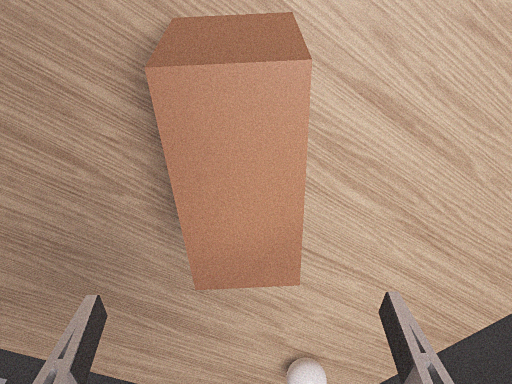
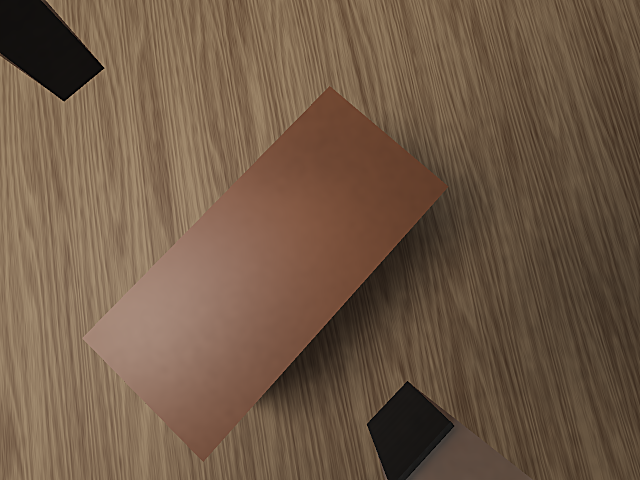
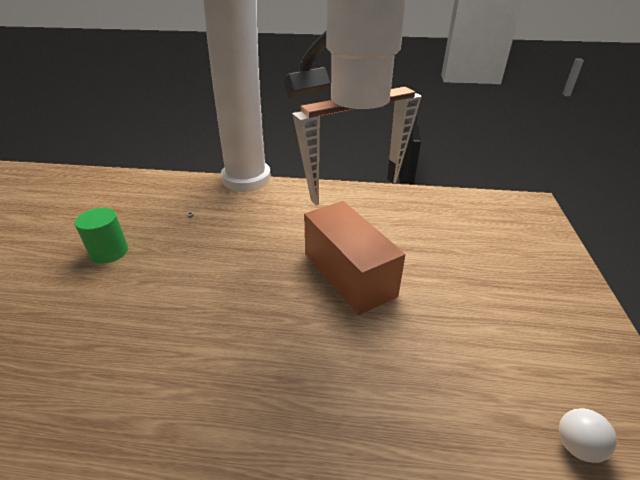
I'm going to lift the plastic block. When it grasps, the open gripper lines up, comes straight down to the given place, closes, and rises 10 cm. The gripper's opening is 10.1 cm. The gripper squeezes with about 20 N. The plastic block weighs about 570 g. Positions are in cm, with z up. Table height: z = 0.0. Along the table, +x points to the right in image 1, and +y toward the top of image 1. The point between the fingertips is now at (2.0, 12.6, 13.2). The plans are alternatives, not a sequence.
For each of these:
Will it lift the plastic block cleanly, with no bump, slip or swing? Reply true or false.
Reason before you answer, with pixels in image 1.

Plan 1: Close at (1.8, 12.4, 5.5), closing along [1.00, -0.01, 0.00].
Open fingertips: (142, 182) and (333, 180)
Their height above the table: 5.5 cm
Way in: clear.
The fingers overlap it by 1.8 cm from their tips.
Width at the pads: 6.3 cm
Once gripped, the pads press on it head-on.
Weight: about 570 g
Center of mass: (240, 160), 0.2 cm horizontally from the middle of where it's gripped
The pads can hold that.
Answer: true

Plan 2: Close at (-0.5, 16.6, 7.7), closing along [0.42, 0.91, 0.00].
Open fingertips: (148, 215) and (225, 10)
Their height above the table: 7.7 cm
Way in: clear.
Between the pads: nothing. They close 0.4 cm short of it.
Answer: false

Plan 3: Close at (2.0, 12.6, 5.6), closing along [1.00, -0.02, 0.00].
Open fingertips: (146, 179) and (339, 178)
Their height above the table: 5.6 cm
Way in: clear.
The fingers overlap it by 1.7 cm from their tips.
Width at the pads: 6.3 cm
Once gripped, the pads press on it head-on.
Weight: about 570 g
Center of mass: (240, 160), 0.2 cm horizontally from the middle of where it's gripped
The pads can hold that.
Answer: true

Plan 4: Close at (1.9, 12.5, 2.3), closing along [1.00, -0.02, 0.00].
Open fingertips: (155, 147) and (325, 147)
Their height above the table: 2.3 cm
Way in: clear.
The fingers overlap it by 5.0 cm from their tips.
Width at the pads: 6.3 cm
Once gripped, the pads press on it head-on.
Weight: about 570 g
Center of mass: (240, 160), 0.1 cm horizontally from the middle of where it's gripped
The pads can hold that.
Answer: true

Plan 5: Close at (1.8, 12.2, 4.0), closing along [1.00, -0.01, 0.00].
Open fingertips: (149, 168) and (328, 167)
Their height above the table: 4.0 cm
Way in: clear.
The fingers overlap it by 3.2 cm from their tips.
Width at the pads: 6.3 cm
Once gripped, the pads press on it head-on.
Weight: about 570 g
Center of mass: (240, 160), 0.4 cm horizontally from the middle of where it's gripped
The pads can hold that.
Answer: true
